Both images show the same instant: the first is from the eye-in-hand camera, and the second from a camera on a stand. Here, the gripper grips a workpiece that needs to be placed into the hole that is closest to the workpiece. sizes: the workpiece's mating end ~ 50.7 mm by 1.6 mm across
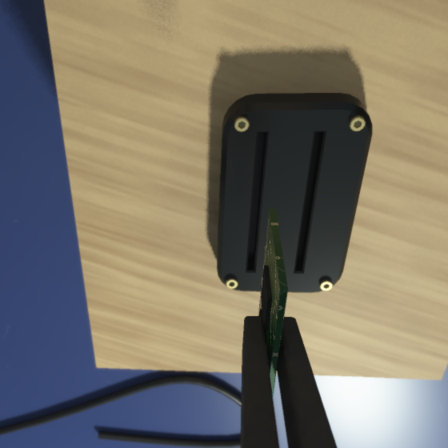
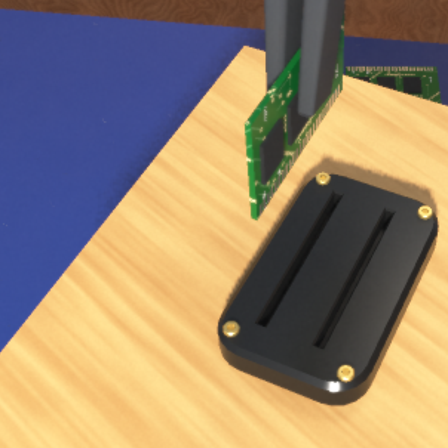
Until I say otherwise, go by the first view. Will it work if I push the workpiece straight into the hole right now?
Yes. It's lined up and straight, so guide it straight in.
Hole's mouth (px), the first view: (256, 208)
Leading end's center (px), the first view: (263, 289)
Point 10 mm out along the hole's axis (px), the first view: (257, 224)
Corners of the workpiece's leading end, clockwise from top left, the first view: (268, 210), (275, 210), (259, 354), (254, 354)
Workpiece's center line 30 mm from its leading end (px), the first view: (271, 370)
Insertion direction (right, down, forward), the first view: [0.09, -0.64, 0.76]
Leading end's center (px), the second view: (299, 150)
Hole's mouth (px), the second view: (302, 254)
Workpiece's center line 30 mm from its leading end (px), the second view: (298, 59)
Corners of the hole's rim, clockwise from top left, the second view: (334, 191), (341, 194), (265, 325), (257, 322)
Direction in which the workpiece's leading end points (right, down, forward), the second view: [-0.02, 0.69, 0.72]
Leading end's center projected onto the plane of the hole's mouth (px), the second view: (301, 254)
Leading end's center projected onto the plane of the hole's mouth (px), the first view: (255, 208)
